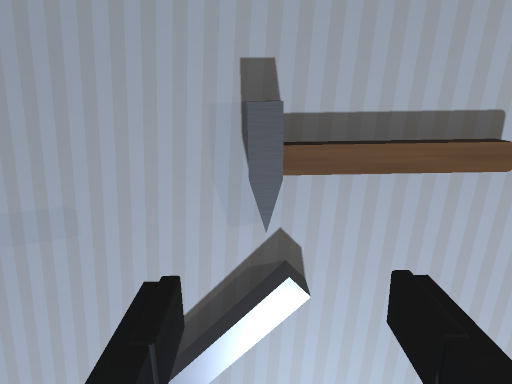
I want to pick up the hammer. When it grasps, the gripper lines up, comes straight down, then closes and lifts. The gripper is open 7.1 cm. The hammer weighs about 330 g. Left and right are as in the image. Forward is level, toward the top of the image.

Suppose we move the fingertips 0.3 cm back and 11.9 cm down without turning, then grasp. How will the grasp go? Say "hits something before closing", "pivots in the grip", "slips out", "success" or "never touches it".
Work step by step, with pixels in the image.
Open fingertips: (216, 205) and (320, 202)
Their height above the table: 2.6 cm
Way in: clear.
Between the pads: nothing. They close 0.3 cm short of it.
Answer: never touches it

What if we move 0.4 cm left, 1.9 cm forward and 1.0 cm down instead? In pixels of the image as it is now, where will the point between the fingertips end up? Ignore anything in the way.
(273, 237)
